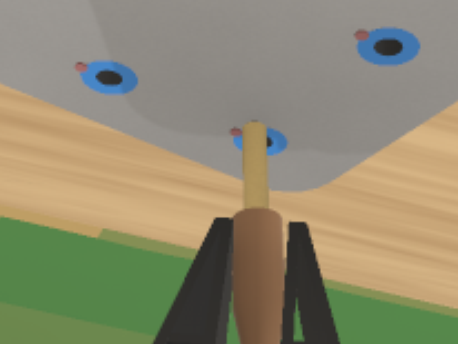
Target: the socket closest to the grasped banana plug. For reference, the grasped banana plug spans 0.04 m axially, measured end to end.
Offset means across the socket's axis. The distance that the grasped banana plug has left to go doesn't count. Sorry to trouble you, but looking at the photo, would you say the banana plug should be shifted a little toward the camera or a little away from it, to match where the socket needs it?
away

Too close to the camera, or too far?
Too close.

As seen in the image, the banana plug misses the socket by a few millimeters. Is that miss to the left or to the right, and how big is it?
To the left, 1 mm

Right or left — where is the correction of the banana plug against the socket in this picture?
Right

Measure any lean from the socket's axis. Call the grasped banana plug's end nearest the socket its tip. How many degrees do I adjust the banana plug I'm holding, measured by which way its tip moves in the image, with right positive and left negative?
5°

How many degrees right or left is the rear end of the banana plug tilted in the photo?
5° right.

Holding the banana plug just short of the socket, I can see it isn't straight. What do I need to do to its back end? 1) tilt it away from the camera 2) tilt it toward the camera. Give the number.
1
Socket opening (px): (260, 141)
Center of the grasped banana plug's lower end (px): (254, 125)
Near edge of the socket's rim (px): (261, 134)
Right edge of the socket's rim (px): (273, 142)
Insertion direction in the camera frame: [0.08, -0.84, 0.53]
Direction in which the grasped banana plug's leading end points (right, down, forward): [0.00, -0.82, 0.57]
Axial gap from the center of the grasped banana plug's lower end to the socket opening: 1 mm
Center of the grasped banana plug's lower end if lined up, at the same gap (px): (259, 148)
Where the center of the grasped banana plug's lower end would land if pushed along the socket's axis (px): (254, 119)
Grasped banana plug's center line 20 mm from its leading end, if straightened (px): (245, 233)
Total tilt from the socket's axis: 5°
